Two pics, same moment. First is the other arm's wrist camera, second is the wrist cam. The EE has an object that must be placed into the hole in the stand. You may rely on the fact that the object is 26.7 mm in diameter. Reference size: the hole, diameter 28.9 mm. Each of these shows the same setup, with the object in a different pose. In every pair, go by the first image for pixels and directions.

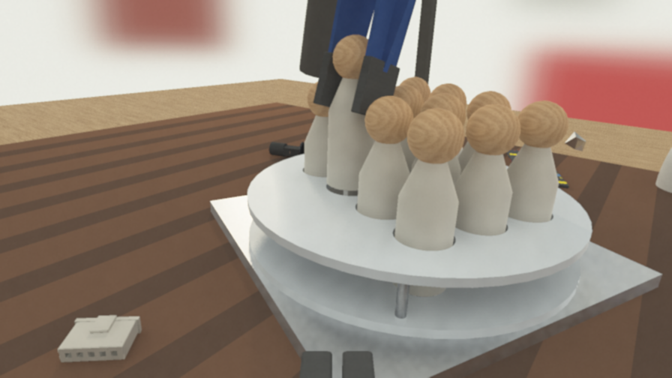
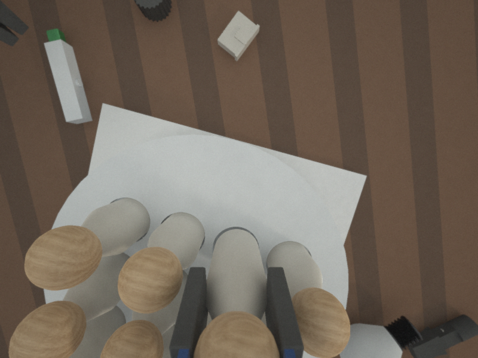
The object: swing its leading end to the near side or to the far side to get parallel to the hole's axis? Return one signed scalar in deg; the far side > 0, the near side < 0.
0.0
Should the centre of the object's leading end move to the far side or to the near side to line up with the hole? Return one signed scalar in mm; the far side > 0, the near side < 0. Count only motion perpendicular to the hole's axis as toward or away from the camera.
+0.1
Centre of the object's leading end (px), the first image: [349, 183]
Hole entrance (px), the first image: [350, 187]

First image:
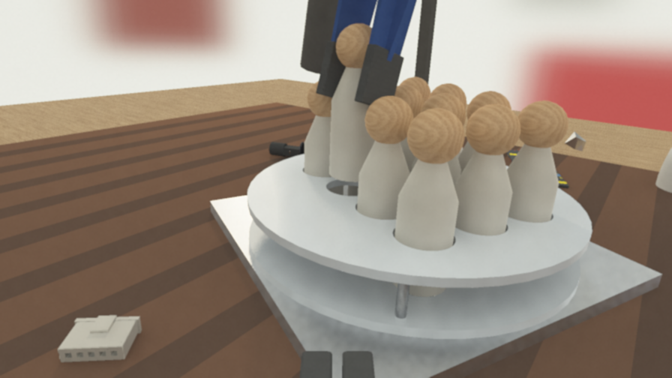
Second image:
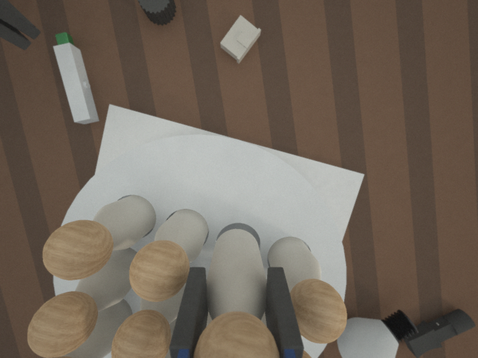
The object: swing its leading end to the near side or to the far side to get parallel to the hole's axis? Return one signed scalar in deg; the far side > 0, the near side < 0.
+0.1
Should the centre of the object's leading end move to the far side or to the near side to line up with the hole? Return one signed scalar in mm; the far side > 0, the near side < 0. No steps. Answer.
+0.8
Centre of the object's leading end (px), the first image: [351, 174]
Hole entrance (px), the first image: [350, 187]

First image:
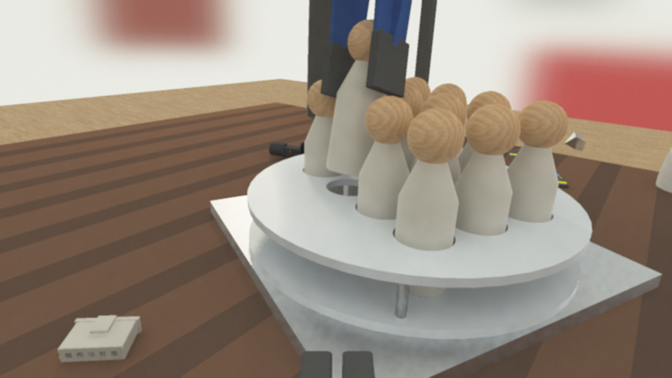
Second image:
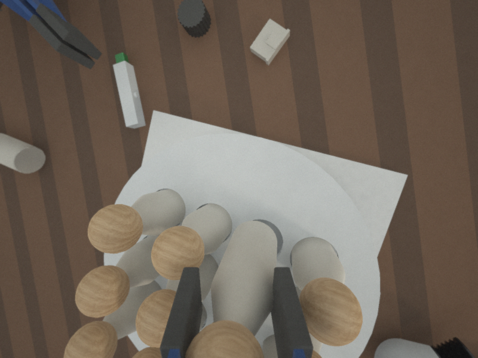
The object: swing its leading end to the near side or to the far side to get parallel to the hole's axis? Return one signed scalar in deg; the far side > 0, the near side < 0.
+7.9
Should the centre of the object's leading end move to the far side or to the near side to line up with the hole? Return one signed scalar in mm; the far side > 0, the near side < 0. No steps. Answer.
+4.6
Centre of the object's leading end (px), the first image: [348, 170]
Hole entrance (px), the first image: [350, 187]

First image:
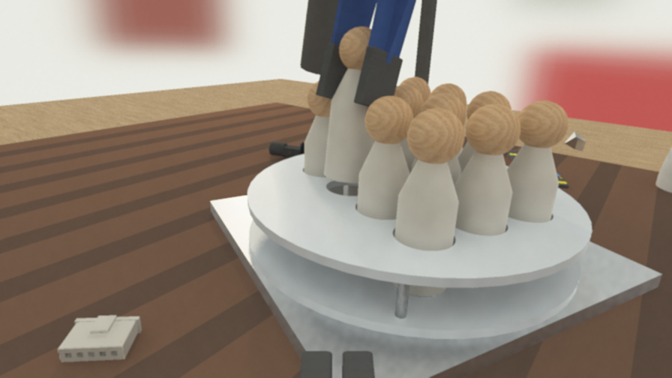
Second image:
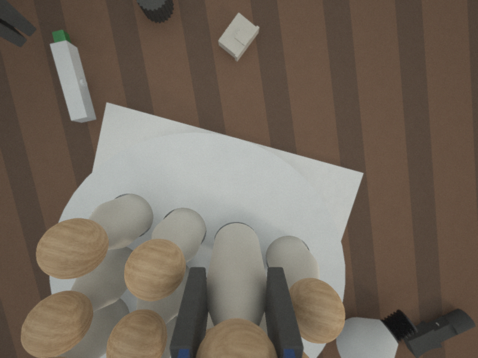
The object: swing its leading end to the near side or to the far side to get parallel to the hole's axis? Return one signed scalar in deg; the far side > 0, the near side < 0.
+4.0
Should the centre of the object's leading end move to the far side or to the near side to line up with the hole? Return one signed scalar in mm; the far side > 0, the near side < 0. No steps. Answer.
+2.0
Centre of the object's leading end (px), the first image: [346, 176]
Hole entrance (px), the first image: [350, 187]

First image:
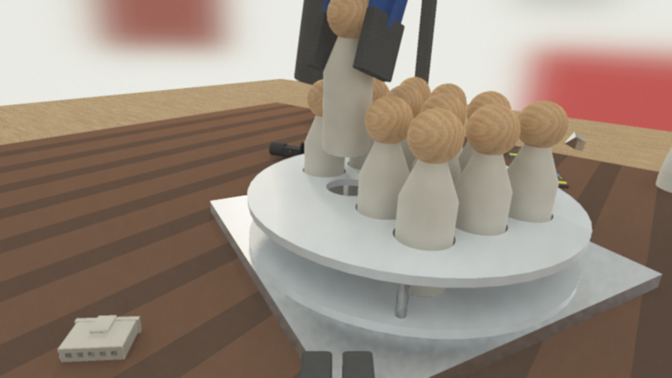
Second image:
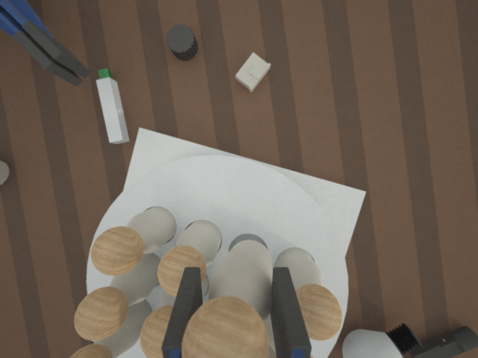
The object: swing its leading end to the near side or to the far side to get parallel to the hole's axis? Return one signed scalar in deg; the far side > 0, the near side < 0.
-8.3
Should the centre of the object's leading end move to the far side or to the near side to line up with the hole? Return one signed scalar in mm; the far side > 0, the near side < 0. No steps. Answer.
+2.4
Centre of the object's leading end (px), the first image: [345, 148]
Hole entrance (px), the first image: [350, 187]

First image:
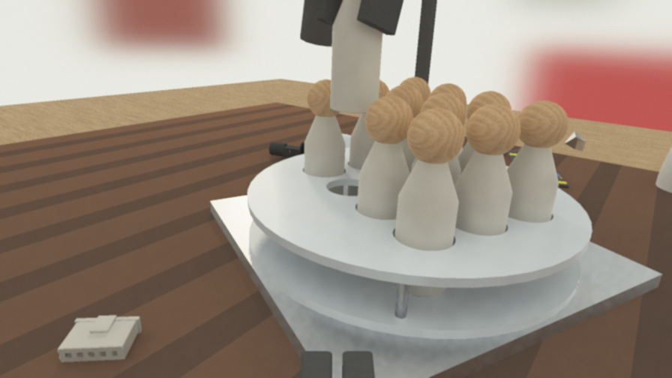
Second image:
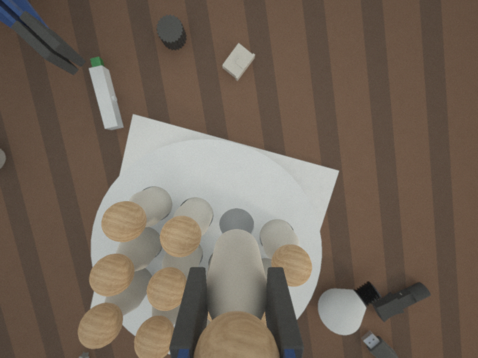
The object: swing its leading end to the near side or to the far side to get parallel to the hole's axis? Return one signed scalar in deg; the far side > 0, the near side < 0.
0.0
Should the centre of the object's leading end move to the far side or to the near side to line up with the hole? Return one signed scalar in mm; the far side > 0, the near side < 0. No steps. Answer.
0.0
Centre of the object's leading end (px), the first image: [353, 108]
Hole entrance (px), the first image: [350, 187]
